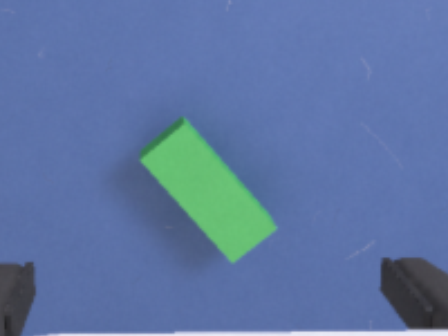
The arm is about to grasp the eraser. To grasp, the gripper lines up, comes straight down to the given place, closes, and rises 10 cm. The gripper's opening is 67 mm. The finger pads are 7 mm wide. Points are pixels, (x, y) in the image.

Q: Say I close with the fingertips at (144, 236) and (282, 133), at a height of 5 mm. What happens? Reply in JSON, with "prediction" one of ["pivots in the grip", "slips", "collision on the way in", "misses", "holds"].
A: {"prediction": "holds"}
